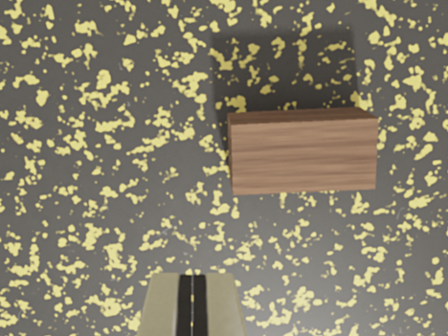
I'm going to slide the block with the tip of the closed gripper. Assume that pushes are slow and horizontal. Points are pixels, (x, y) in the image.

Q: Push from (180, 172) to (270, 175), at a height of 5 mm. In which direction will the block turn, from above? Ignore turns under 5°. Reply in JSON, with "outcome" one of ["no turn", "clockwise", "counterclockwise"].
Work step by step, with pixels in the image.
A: In the image, it goes mostly right.
The center of mass is at (298, 149).
The push's line passes below the center of mass.
Pushing right, below the center of mass, turns it counterclockwise.
Answer: {"outcome": "counterclockwise"}
